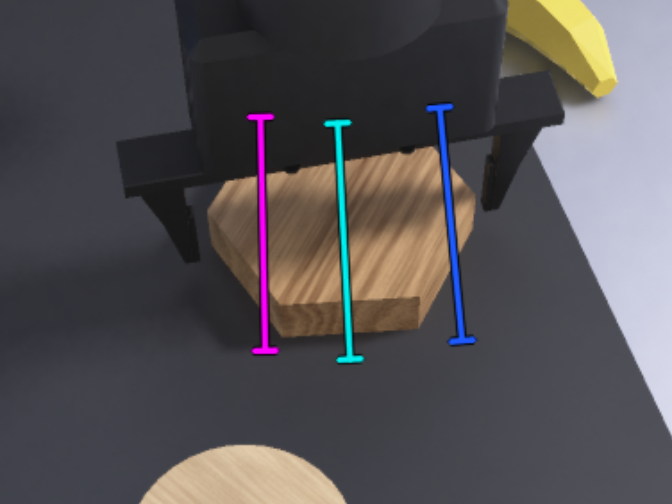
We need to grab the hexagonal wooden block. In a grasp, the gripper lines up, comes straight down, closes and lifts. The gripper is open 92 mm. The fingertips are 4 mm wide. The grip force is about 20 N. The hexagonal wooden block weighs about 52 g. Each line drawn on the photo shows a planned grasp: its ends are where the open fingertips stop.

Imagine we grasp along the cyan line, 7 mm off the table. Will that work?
Yes
